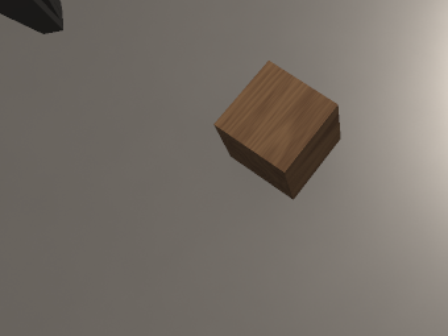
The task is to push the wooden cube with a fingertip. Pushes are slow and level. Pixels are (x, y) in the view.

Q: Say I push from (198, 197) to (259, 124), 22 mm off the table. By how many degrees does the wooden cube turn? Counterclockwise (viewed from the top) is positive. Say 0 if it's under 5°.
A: -36
